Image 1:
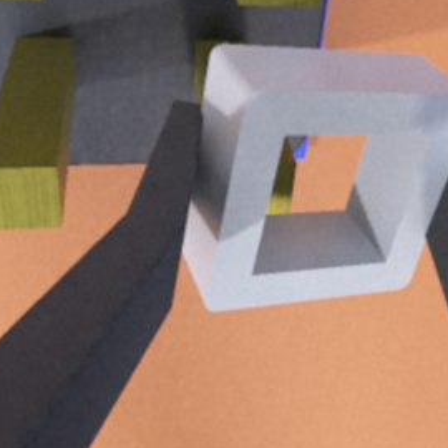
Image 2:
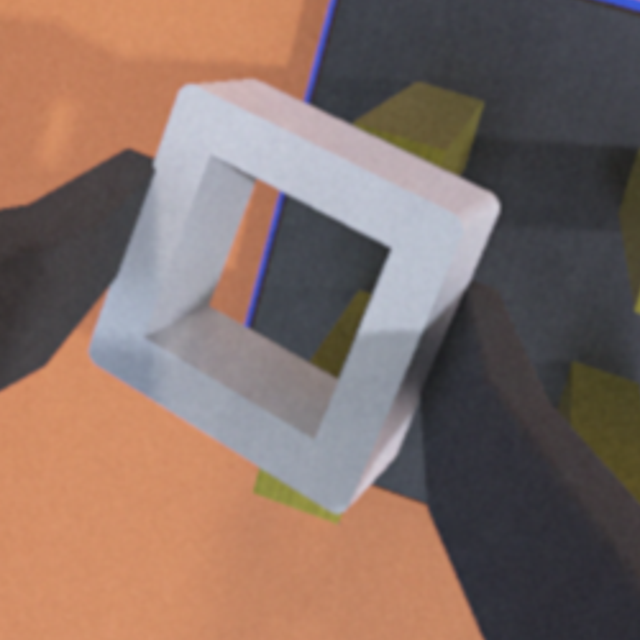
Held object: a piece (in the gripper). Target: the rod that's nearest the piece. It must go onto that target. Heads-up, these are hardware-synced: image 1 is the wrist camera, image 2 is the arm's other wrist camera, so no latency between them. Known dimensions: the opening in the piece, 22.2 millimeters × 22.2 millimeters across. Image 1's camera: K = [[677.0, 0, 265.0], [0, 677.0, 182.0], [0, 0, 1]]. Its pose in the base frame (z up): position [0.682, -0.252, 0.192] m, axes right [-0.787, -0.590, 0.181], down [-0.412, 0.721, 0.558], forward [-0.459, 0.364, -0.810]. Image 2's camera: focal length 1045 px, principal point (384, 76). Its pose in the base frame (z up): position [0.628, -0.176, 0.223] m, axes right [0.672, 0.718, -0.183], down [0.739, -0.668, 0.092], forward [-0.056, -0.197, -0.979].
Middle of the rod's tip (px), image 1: (259, 192)
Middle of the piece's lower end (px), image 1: (300, 153)
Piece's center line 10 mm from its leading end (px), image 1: (328, 189)
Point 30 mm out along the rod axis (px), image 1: (299, 324)
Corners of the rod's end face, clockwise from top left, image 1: (227, 164), (297, 162), (289, 219), (222, 221)
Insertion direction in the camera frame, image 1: [-0.18, -0.56, 0.81]
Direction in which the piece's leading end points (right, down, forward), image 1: [-0.36, -0.54, 0.76]
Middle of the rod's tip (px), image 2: (386, 182)
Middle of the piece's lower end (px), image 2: (317, 266)
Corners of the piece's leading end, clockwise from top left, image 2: (246, 74), (504, 199), (391, 466), (154, 325)
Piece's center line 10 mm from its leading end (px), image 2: (279, 286)
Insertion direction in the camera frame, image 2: [0.18, -0.09, 0.98]
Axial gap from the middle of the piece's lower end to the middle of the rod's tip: 5.3 mm
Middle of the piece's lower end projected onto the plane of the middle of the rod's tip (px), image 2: (328, 254)
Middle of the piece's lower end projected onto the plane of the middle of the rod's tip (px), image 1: (292, 136)
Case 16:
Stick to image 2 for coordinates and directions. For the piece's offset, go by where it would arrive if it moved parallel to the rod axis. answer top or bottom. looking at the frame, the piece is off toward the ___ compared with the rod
bottom
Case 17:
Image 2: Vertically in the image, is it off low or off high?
Low
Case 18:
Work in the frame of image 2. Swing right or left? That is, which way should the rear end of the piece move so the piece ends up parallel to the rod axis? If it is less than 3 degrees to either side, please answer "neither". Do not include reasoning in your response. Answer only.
Right
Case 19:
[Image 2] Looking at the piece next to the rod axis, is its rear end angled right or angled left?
Left
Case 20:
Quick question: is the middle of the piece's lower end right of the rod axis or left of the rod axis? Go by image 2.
Left
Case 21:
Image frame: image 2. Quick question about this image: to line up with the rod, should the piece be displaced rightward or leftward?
It should be displaced rightward.
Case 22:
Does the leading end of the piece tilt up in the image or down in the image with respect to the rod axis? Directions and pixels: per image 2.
Down
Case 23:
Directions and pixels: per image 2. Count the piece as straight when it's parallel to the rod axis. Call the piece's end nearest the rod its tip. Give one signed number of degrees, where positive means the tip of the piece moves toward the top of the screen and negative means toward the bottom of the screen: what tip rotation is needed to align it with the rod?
2.7
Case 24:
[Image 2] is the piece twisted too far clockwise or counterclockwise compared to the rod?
clockwise
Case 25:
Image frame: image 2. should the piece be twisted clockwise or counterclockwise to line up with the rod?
counterclockwise
